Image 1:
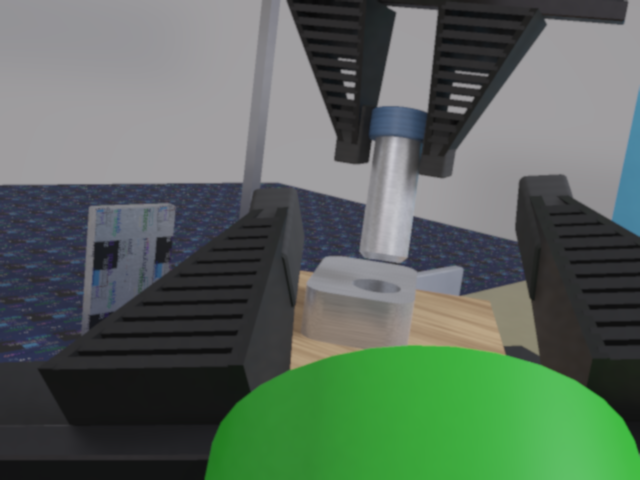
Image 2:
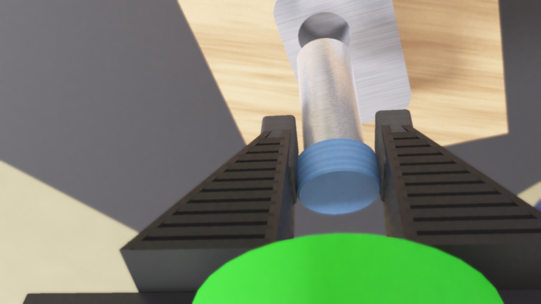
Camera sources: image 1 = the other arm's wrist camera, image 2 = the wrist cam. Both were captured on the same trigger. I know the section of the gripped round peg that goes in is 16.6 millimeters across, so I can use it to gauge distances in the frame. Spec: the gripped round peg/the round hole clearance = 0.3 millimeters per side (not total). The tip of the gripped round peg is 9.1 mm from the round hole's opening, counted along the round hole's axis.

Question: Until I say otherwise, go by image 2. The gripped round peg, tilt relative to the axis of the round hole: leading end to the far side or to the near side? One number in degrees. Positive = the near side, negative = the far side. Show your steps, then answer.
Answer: Leading end at [323, 54]
50 mm back along its center line: [338, 189]
If it were straight, that would be at [324, 161]
The difference has a component of 31.5 px to the far side
At about 2.93 px/mm, that's 31.5 / 2.93 = 10.8 mm
Its rear end leans asin(10.8 / 50) = 12° that way, so its leading end points to the near side
=> 12
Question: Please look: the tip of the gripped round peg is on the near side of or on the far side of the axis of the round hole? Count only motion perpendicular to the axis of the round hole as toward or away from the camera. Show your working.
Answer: Image 2: leading end at [323, 54], round hole at [324, 36]
Image 1: leading end at [382, 260], round hole at [376, 285]
Let g be the gap along the axis, d the offset away from image 2's camera, and s the offset to the right in image 2
s ≈ -0.5 mm
In image 2 it looks 5.4 mm out along the axis: 0.48 g + 0.88 d = 5.4
In image 1 it looks 9.1 mm out along the axis: 0.97 g + 0.24 d + 0.07 s = 9.1
Solving: g = 9.1 mm, d = 1.2 mm
=> Far side
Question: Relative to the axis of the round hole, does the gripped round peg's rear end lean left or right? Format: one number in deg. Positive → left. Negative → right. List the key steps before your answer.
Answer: Leading end at [323, 54]
50 mm back along its center line: [338, 189]
If it were straight, that would be at [324, 161]
The difference has a component of 14.1 px right
At about 4.05 px/mm, that's 14.1 / 4.05 = 3.5 mm
Its rear end leans asin(3.5 / 50) = 4° that way, so its leading end points left
=> -4
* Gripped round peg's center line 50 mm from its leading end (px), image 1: [402, 117]
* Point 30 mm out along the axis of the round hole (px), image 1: [388, 200]
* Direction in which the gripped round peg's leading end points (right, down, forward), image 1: [-0.14, 0.99, -0.03]
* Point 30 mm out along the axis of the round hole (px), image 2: [325, 88]
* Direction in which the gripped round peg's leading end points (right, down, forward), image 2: [-0.02, -0.80, 0.60]
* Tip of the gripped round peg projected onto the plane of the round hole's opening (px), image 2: [322, 40]
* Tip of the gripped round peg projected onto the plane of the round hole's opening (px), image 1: [378, 285]
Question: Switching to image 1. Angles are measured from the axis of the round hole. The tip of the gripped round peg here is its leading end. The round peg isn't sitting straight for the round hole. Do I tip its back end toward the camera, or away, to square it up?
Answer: Toward
